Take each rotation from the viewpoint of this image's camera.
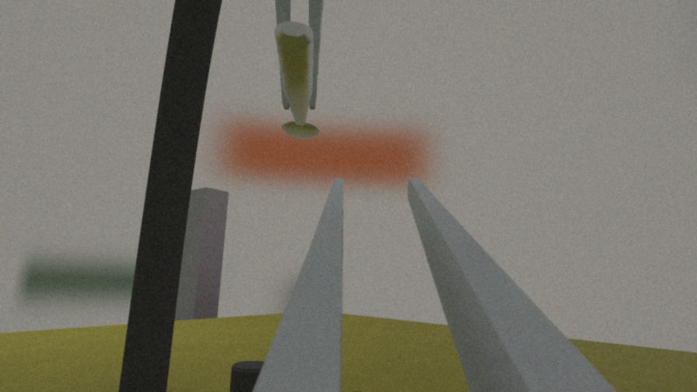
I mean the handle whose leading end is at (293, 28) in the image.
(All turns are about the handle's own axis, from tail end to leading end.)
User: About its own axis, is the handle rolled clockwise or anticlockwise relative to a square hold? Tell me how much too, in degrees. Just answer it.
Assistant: clockwise, 6°

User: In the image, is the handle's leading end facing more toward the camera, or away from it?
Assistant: toward
